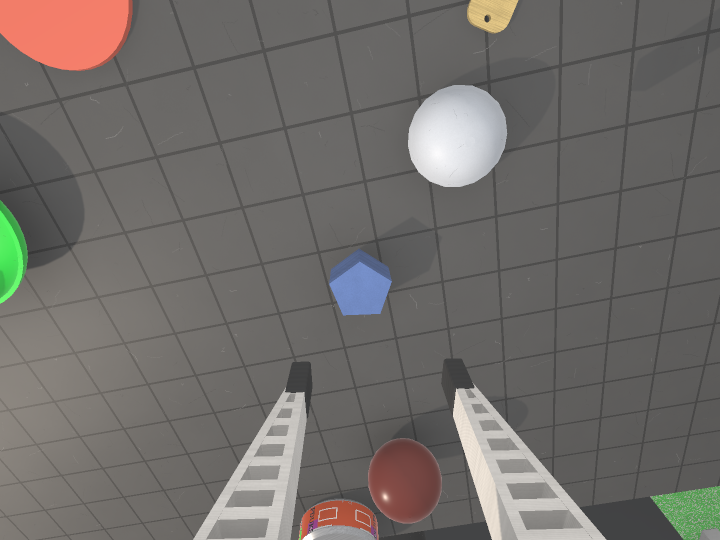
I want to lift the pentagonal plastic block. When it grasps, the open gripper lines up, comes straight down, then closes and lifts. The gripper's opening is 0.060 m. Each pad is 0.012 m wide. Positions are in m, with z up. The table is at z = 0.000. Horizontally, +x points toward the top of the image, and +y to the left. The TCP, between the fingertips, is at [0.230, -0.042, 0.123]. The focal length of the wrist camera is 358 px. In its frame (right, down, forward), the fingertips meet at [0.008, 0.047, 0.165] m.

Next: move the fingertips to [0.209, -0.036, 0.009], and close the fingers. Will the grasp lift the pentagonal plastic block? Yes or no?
Yes

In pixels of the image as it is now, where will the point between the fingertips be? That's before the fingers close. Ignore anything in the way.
[359, 297]

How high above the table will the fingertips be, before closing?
0.009 m

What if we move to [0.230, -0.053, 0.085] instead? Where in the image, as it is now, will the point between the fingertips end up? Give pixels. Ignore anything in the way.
[391, 327]

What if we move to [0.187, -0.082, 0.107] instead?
[446, 416]

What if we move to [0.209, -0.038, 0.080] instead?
[364, 353]

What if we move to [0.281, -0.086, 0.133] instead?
[496, 282]
